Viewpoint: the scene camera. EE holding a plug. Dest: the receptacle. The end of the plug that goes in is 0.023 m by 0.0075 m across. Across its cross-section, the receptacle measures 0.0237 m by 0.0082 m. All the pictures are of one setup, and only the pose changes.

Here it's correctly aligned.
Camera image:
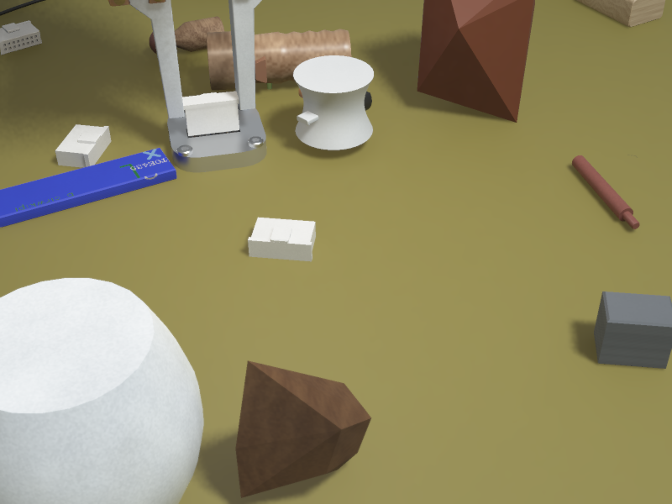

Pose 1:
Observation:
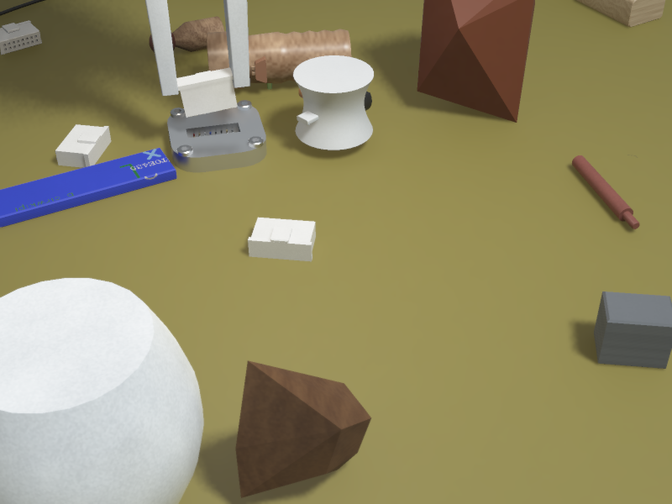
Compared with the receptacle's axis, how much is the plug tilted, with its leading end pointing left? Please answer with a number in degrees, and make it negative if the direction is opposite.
-6

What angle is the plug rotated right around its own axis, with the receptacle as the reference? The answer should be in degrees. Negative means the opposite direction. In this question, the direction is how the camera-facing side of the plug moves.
0

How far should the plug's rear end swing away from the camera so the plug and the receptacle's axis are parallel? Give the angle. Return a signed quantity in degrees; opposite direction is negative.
0

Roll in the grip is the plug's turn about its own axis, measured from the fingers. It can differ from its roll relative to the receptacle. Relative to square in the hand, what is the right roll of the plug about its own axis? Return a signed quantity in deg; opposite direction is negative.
0

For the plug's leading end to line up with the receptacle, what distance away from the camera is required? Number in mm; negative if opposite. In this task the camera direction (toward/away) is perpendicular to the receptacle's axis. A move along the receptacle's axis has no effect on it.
0
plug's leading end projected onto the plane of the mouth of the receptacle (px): (213, 130)

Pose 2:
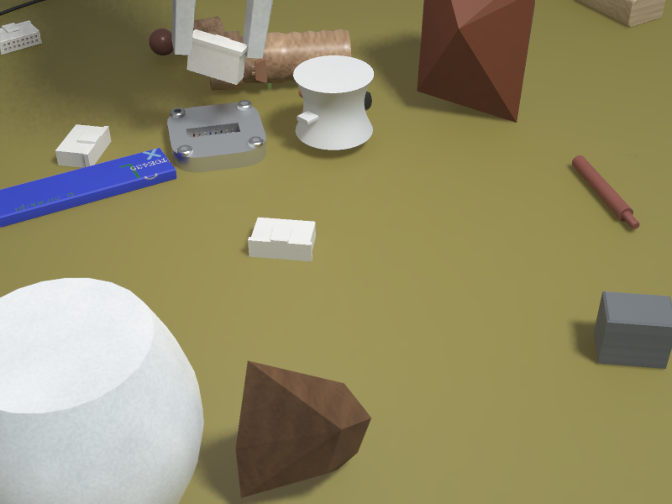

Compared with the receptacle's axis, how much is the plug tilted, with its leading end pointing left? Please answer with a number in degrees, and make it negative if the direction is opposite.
10

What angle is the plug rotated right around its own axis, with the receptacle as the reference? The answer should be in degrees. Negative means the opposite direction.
-31

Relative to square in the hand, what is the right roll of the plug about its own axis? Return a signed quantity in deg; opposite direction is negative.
-31

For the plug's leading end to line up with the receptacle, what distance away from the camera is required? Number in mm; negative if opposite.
4
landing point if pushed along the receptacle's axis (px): (220, 134)
